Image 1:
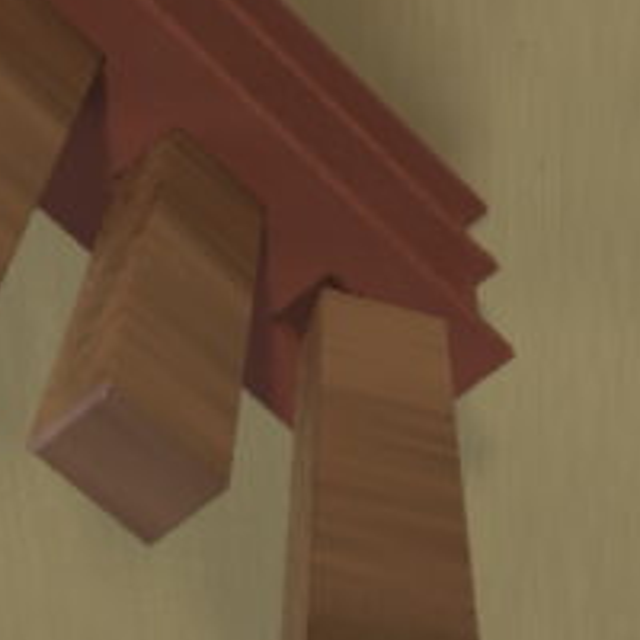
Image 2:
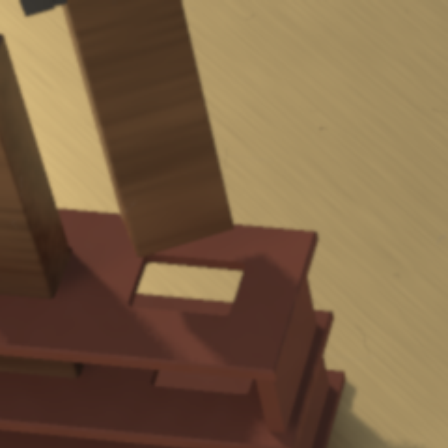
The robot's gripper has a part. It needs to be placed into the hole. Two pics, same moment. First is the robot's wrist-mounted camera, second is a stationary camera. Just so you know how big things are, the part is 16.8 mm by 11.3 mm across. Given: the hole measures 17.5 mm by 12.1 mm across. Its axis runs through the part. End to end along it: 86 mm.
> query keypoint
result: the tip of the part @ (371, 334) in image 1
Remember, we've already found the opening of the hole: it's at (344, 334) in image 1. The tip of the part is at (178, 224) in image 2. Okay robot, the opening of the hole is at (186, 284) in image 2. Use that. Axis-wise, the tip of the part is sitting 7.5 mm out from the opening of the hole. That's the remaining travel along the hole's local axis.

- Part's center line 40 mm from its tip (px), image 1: (376, 591)
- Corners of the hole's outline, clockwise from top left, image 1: (269, 319), (333, 269), (418, 348), (354, 396)
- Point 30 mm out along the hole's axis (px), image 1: (341, 501)
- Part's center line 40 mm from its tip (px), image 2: (132, 44)
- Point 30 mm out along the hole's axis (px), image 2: (153, 156)
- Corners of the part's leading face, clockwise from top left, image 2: (125, 217), (214, 190), (231, 230), (141, 258)
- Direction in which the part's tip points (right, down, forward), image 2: [0.01, 0.59, 0.81]
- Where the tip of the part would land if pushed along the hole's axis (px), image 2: (186, 254)
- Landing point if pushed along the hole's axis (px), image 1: (371, 299)
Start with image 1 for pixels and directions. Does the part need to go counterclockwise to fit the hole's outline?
No
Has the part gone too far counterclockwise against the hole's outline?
Yes
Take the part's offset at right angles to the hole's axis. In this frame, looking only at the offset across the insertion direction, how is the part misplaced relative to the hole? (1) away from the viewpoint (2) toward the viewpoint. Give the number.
2
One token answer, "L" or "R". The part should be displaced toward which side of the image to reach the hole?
L
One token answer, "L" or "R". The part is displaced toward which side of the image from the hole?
R
